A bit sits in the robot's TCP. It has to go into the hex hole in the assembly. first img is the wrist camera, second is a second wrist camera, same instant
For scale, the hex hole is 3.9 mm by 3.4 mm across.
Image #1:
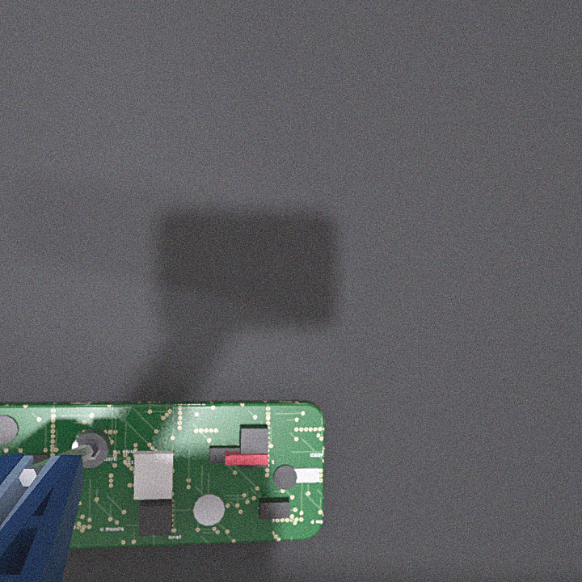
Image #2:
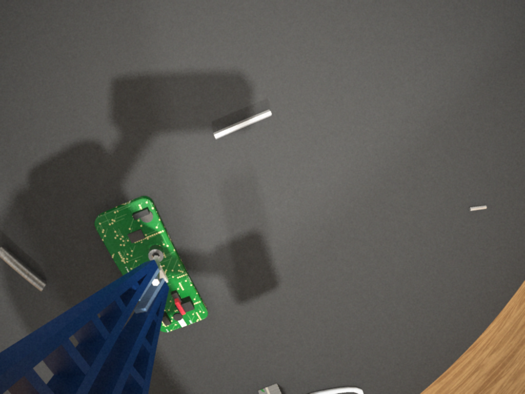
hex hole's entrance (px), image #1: x=89, y=450
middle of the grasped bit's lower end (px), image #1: x=86, y=451
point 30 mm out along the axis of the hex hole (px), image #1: x=64, y=488
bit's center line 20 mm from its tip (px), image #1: x=52, y=466
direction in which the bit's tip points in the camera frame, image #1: [0.02, 0.11, 0.99]
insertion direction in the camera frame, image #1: [-0.15, 0.01, 0.99]
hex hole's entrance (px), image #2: x=155, y=256
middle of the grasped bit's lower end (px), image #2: x=156, y=258
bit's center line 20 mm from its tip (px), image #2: x=155, y=272
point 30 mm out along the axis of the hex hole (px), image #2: x=154, y=289
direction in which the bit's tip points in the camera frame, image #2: [-0.32, -0.13, 0.94]
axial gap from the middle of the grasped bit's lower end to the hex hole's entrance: 3.2 mm
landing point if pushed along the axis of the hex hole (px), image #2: x=156, y=255
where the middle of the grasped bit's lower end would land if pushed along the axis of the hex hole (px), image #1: x=88, y=448
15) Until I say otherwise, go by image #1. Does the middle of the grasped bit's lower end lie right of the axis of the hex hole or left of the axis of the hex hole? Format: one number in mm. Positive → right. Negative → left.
-0.4
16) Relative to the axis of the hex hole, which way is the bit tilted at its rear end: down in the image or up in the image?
up
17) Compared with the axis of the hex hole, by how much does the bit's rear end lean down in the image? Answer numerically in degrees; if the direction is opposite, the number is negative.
-5
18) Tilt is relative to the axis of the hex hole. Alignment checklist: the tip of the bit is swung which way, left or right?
right
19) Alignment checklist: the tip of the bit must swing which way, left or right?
left
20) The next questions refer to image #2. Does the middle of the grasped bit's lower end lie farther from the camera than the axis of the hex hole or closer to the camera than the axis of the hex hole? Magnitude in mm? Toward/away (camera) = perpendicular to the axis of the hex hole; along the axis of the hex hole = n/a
0.6 mm closer
